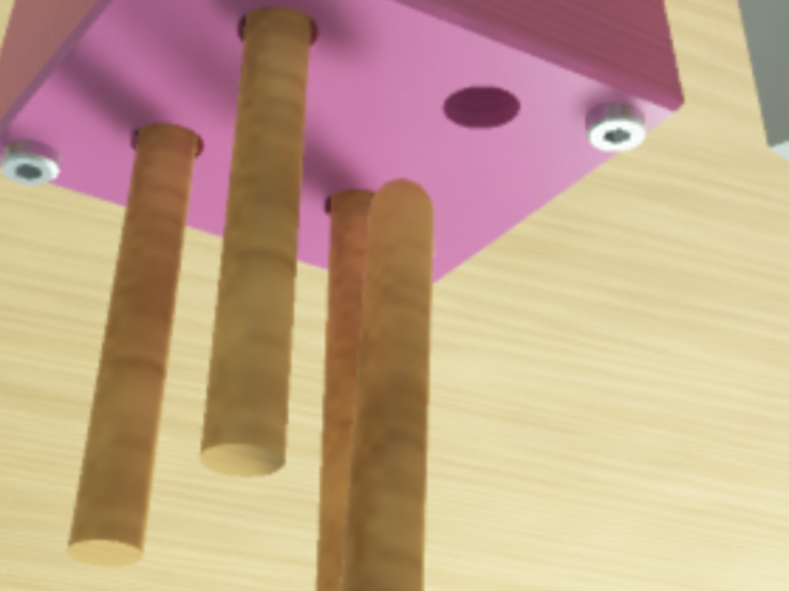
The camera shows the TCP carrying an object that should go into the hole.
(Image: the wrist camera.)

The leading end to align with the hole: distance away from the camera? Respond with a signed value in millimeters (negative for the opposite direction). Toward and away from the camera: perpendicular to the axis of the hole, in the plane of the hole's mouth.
-1
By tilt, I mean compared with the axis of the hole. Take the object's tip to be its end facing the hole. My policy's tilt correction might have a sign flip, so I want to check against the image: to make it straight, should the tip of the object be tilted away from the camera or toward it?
The tip should be tilted toward the camera.
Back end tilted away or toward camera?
toward
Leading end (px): x=403, y=184
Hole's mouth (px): x=481, y=107
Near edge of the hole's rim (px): x=481, y=85
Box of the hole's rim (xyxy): [442, 85, 520, 128]
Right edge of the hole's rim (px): x=520, y=107
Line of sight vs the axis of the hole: 59°
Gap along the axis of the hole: 8 mm
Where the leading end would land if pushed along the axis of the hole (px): x=402, y=111
